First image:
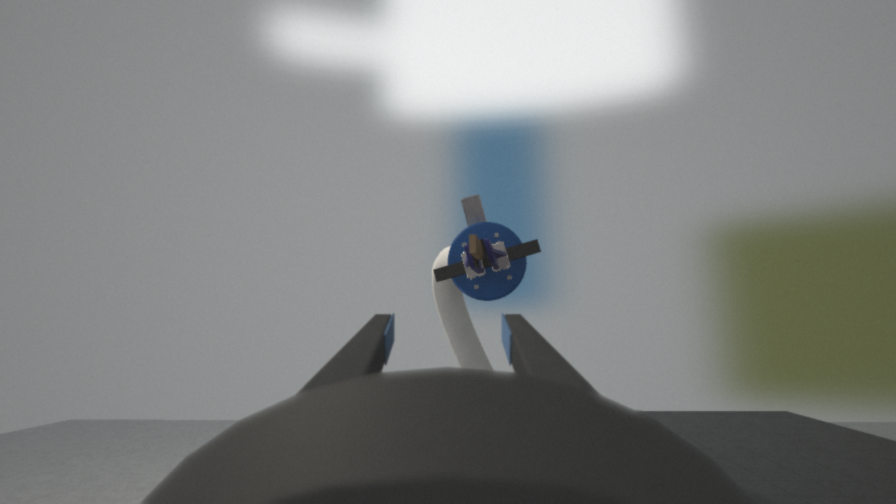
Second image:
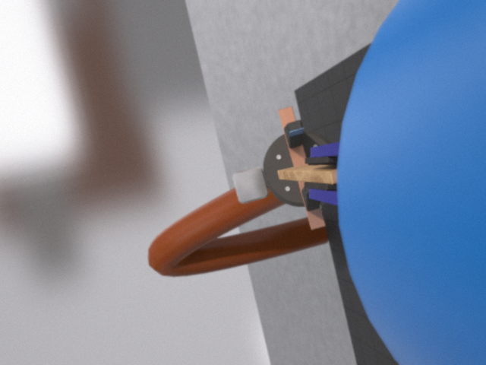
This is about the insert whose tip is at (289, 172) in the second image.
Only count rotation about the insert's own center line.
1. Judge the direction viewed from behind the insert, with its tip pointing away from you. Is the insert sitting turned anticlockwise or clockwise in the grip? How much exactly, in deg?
14° anticlockwise
